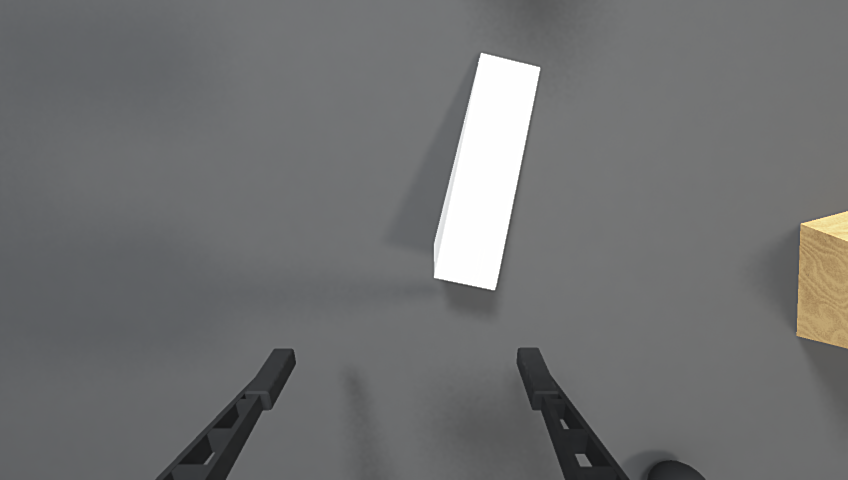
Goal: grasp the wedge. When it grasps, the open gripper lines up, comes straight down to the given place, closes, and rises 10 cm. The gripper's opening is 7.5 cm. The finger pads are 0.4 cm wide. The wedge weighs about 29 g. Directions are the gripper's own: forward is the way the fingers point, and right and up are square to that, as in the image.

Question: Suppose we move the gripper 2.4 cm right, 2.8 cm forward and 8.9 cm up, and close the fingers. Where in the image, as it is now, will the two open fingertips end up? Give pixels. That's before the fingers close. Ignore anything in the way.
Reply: (359, 76) and (590, 70)

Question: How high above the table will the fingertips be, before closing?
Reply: 2.1 cm

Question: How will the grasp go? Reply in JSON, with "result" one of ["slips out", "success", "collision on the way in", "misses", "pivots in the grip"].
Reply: {"result": "misses"}
